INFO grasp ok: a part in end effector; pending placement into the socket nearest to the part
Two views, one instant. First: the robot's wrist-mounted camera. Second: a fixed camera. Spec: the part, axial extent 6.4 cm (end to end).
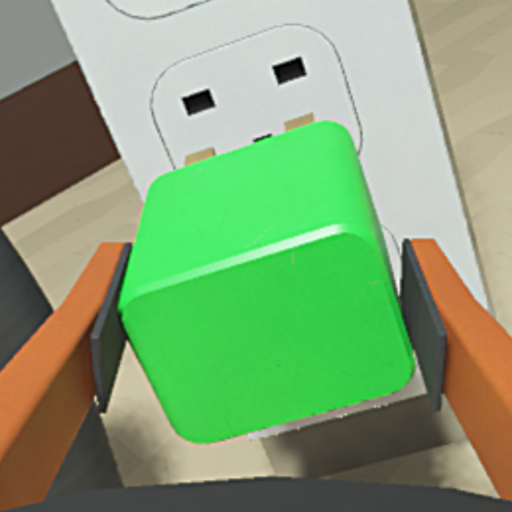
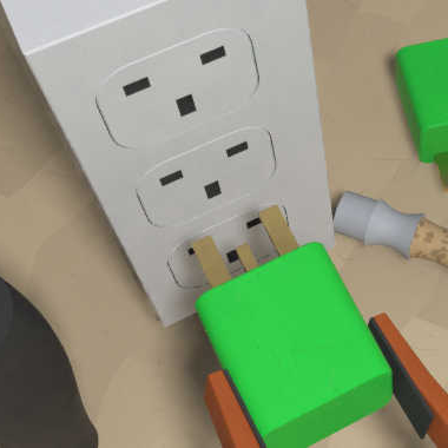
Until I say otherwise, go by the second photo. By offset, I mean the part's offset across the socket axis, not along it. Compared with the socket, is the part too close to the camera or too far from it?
Too far
